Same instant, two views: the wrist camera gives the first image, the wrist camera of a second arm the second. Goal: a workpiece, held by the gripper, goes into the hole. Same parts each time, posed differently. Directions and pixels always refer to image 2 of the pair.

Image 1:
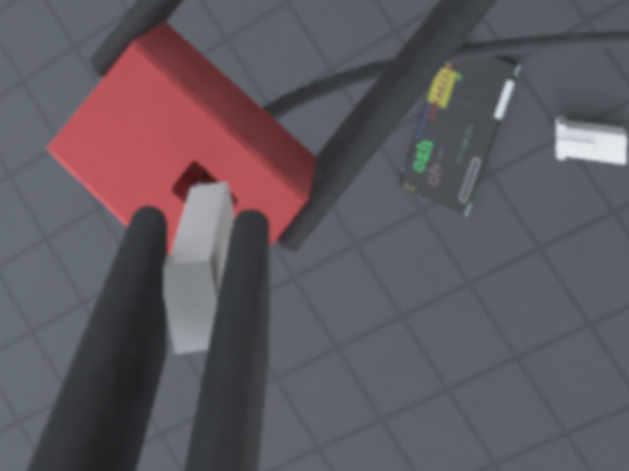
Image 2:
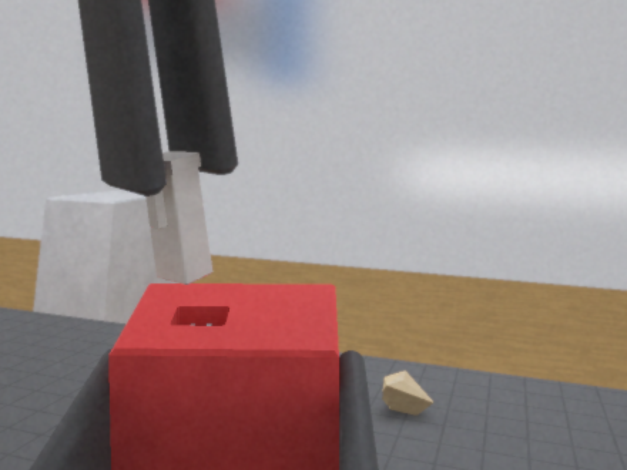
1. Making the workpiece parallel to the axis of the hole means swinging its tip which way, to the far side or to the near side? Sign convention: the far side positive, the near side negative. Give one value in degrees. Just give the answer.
8

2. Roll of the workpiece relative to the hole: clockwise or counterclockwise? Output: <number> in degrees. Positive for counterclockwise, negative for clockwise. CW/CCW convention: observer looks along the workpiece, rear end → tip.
-41

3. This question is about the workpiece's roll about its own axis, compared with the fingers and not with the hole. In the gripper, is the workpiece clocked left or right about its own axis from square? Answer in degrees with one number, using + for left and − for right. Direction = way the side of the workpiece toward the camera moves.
-11

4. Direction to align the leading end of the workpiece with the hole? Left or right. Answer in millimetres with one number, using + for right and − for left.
2.3
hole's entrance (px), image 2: (200, 315)
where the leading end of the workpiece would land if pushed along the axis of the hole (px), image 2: (185, 322)
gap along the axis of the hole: 7.3 mm

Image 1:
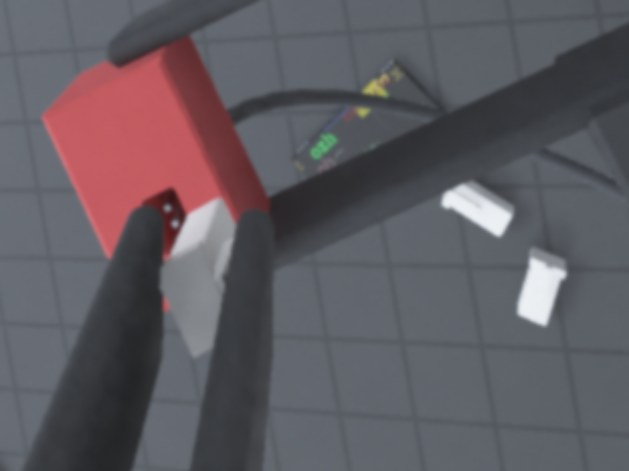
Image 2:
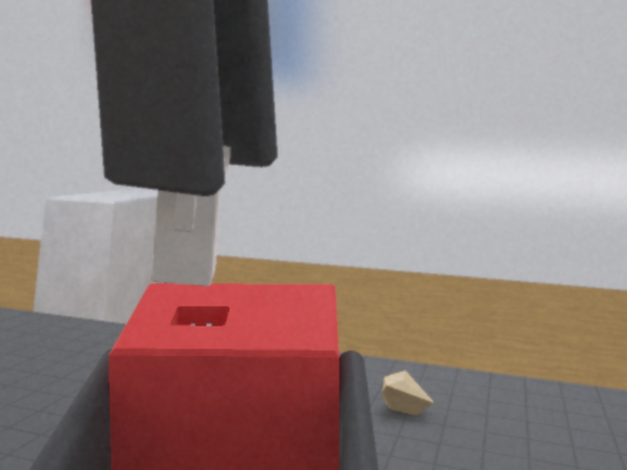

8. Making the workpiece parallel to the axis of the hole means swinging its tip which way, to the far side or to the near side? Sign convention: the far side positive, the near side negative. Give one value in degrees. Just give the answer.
-4

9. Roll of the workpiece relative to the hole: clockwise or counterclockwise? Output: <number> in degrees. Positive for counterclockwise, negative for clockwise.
2

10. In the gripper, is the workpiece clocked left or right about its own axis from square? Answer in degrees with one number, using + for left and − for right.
-30

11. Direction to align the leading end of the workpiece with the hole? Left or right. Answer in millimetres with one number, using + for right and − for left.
2.3
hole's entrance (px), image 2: (200, 315)
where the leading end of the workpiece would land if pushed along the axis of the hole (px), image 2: (184, 353)
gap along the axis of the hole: 11.1 mm

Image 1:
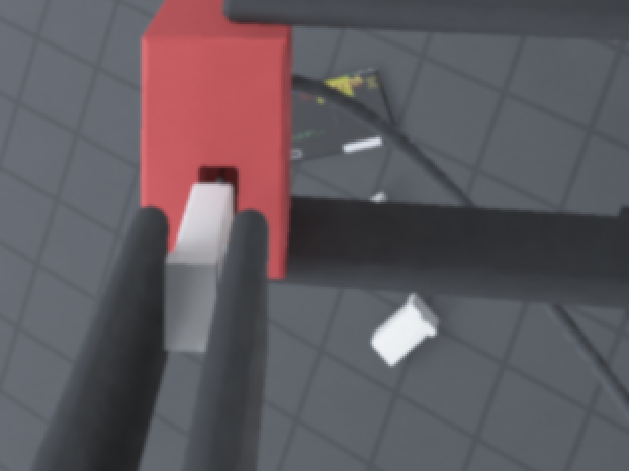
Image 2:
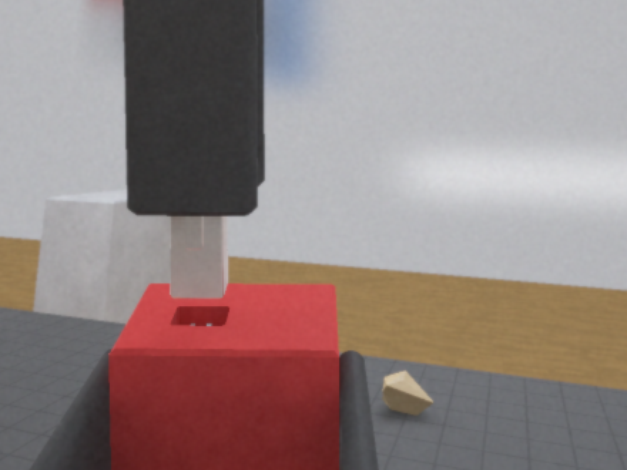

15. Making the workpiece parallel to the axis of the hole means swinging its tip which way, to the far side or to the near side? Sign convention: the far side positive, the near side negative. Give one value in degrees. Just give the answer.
0

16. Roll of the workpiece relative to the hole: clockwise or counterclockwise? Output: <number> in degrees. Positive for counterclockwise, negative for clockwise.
0

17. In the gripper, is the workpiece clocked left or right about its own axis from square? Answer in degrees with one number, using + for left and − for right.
0

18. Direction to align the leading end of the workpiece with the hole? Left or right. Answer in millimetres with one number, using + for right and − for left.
0.1
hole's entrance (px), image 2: (200, 315)
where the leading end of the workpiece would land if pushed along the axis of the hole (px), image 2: (200, 315)
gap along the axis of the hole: 3.9 mm

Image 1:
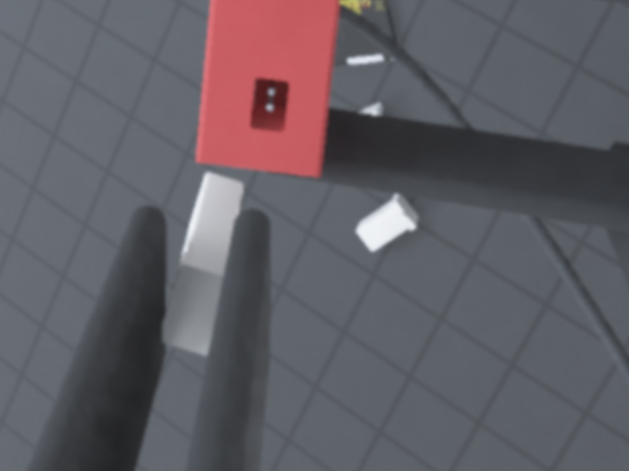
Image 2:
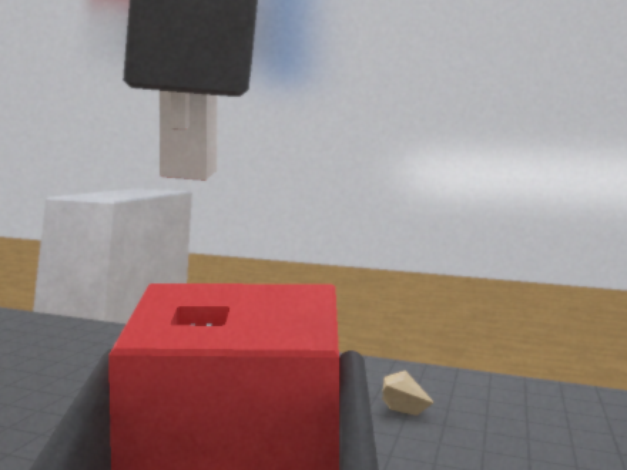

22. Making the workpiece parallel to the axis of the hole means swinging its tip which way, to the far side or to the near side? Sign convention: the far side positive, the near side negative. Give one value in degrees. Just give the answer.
0

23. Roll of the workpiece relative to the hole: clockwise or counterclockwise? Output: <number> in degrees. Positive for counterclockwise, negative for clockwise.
-11

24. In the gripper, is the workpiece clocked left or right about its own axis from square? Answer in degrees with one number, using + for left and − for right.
16

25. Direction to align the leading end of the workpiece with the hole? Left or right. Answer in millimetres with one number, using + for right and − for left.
1.6
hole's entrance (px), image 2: (200, 315)
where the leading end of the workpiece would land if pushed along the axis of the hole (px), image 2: (190, 298)
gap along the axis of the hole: 20.5 mm

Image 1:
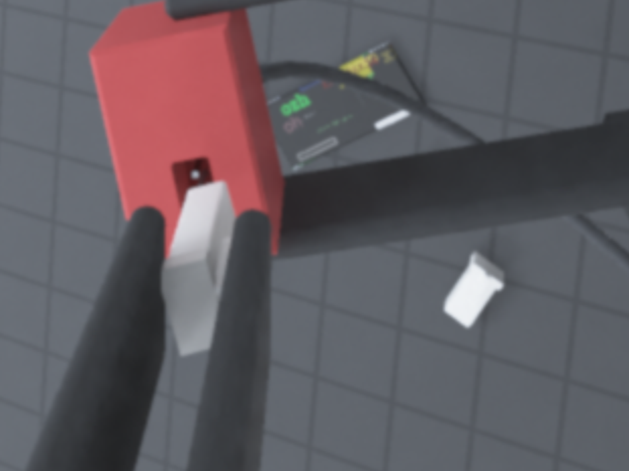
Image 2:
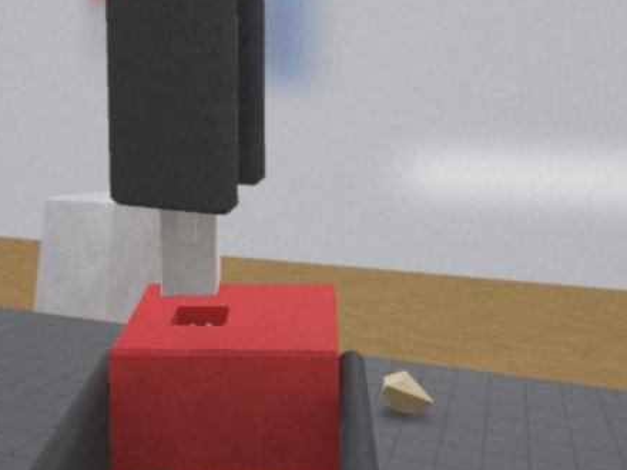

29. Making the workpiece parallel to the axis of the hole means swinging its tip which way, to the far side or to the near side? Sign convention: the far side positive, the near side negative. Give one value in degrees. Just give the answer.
0

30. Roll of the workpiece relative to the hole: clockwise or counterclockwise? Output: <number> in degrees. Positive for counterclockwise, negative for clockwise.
4

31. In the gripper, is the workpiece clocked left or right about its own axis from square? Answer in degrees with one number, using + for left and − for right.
-17

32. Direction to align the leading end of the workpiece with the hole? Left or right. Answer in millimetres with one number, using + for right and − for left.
1.3
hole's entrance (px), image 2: (200, 315)
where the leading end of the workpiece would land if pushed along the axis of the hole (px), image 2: (192, 328)
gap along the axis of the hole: 6.1 mm

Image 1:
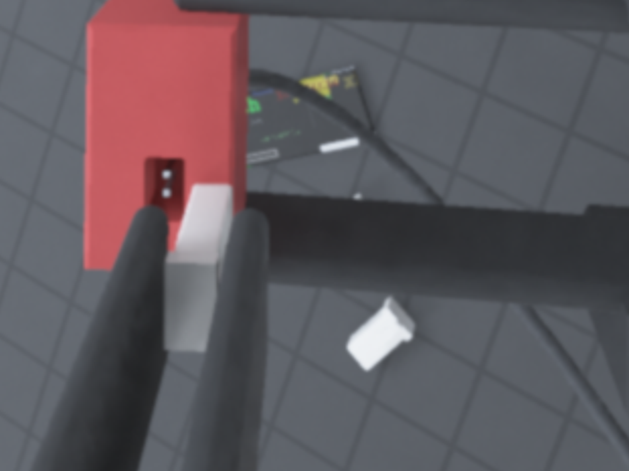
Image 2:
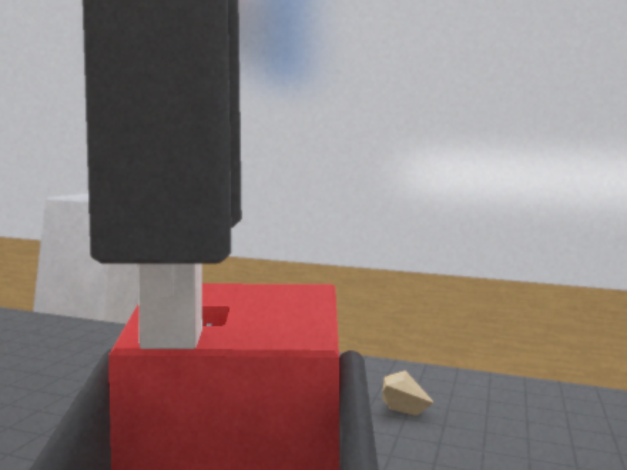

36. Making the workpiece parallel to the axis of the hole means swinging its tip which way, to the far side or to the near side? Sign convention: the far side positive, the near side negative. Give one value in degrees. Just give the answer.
0

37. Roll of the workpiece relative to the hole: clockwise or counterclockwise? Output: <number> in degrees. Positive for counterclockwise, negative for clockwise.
0

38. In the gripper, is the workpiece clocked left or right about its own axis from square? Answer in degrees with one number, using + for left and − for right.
0

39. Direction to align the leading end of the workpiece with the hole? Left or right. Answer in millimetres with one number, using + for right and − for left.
4.3
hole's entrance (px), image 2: (200, 315)
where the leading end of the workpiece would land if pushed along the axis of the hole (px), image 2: (171, 340)
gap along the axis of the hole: 0.1 mm
